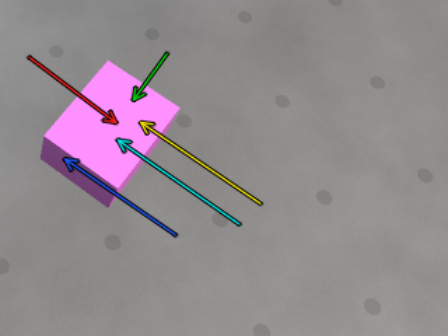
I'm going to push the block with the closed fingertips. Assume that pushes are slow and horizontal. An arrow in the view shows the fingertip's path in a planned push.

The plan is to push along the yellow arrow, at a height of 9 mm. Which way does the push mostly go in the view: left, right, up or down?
left

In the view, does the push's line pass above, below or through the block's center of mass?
Above it

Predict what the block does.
It slides, and turns counterclockwise by about 20° (seen from above).
